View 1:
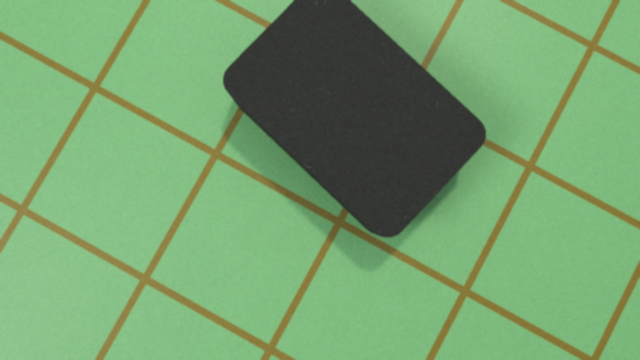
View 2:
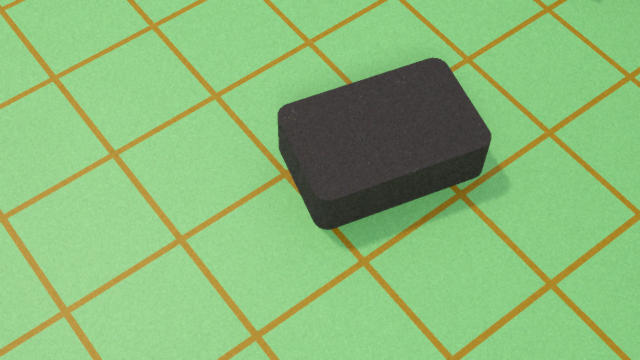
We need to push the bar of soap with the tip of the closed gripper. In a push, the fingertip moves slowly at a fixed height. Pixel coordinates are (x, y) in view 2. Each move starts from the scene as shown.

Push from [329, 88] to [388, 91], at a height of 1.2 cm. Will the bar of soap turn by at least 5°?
Yes.

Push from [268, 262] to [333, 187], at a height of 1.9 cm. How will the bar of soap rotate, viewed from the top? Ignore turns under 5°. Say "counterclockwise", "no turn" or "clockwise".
no turn
